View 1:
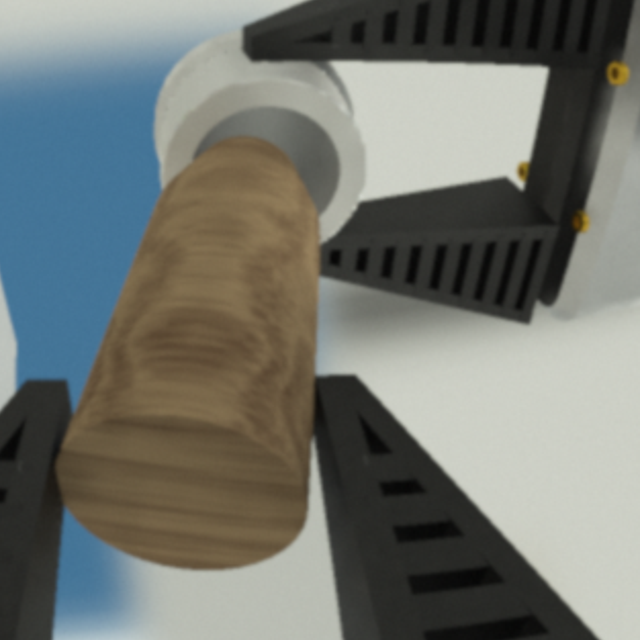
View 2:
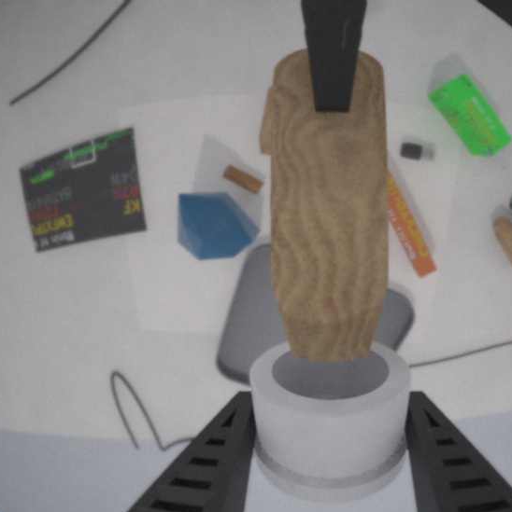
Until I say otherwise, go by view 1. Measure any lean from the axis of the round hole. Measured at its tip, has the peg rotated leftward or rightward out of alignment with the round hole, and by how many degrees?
Rightward, 10°
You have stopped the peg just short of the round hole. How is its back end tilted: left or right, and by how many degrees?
Left, 10°
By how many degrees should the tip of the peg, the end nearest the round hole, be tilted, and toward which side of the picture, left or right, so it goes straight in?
10° to the left
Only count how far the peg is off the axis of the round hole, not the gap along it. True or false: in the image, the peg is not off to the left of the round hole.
False
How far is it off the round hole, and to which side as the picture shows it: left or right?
3 mm to the left
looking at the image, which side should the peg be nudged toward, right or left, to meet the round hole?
right
